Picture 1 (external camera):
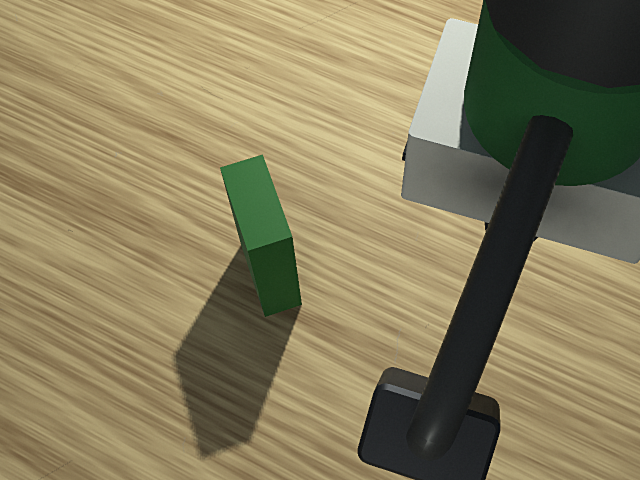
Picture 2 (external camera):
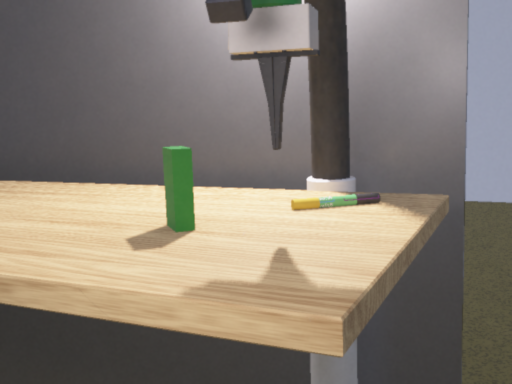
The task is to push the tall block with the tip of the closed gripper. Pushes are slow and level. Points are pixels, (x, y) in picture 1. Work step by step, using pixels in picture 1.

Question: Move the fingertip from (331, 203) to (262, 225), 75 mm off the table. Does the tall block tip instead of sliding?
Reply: Center of mass: (263, 241)
The push is 75 mm up, and the edge of the base is 13 mm past the center of mass.
Tipping takes table friction over about 0.2, and most tables have more.
Answer: Yes.
